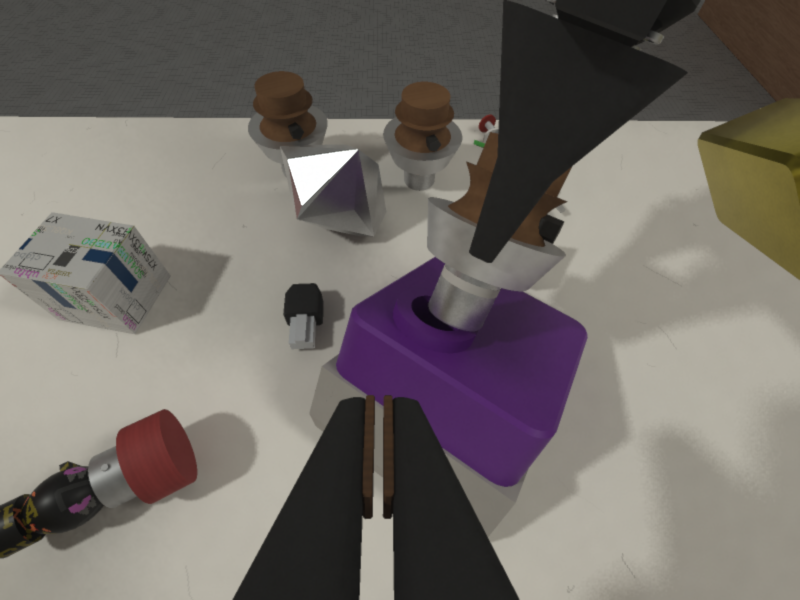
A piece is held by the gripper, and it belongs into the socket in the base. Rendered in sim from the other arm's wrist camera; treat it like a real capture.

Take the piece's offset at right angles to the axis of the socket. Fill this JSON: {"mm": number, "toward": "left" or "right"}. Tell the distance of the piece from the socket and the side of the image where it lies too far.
{"mm": 5.9, "toward": "right"}
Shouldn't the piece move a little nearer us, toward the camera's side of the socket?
No
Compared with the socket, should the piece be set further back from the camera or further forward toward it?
Further back
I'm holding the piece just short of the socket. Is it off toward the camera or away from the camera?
It's off toward the camera.
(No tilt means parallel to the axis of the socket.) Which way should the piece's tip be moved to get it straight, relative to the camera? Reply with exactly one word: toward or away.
away
